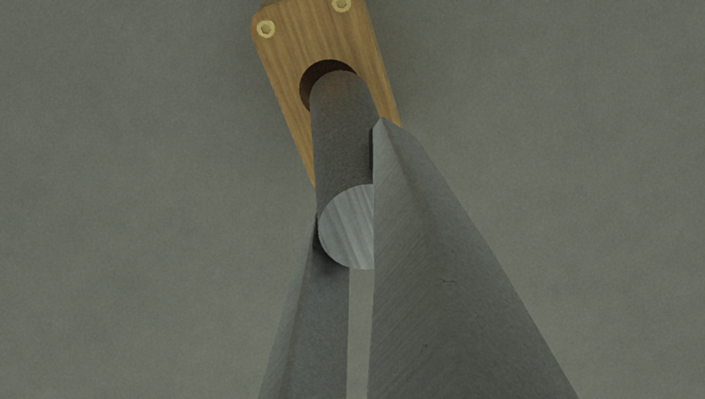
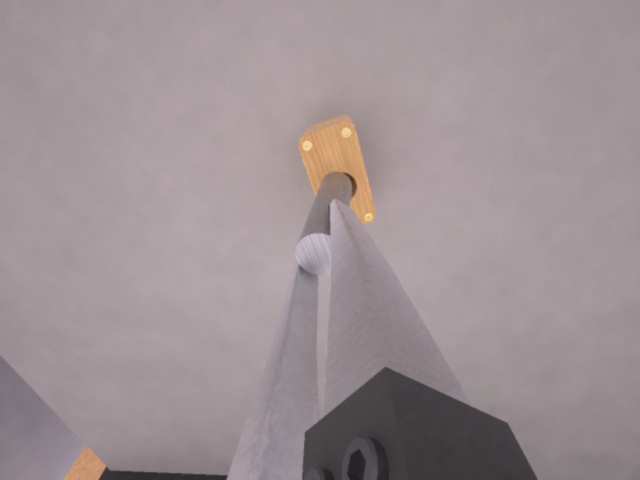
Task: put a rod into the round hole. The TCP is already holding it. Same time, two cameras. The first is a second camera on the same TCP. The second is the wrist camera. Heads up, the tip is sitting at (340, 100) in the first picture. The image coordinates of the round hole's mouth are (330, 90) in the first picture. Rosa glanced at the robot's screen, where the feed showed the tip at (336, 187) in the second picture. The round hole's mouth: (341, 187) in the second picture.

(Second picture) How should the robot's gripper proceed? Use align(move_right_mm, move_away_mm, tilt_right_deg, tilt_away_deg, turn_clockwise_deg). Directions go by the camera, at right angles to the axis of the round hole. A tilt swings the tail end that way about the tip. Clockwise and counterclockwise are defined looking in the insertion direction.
align(3.0, 2.1, 5, 0, 0)

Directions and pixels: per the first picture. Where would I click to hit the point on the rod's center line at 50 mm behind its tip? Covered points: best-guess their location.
(356, 172)

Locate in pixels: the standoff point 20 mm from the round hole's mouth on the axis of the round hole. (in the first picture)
(328, 113)

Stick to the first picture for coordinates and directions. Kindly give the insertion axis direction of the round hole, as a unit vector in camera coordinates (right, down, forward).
[-0.01, -0.50, 0.87]

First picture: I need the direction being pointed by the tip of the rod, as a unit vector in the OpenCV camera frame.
[-0.09, -0.48, 0.87]

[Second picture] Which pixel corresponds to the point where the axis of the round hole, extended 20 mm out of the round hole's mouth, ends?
(341, 199)

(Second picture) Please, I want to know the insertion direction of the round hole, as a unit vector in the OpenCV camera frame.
[0.05, -0.50, 0.86]

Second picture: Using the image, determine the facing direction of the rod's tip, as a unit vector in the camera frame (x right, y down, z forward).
[0.13, -0.51, 0.85]

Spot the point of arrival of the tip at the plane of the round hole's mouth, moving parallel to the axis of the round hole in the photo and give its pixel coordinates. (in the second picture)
(336, 184)

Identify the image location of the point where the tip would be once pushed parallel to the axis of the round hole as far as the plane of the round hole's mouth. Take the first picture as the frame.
(340, 96)

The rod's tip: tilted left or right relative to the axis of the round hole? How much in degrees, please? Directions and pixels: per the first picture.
left, 4.9°

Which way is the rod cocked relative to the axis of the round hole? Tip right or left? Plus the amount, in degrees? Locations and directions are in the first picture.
left, 4.9°

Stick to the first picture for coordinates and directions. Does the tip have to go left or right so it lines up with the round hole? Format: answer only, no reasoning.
left

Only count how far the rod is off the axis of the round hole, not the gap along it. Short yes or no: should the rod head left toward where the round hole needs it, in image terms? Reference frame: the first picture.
Yes
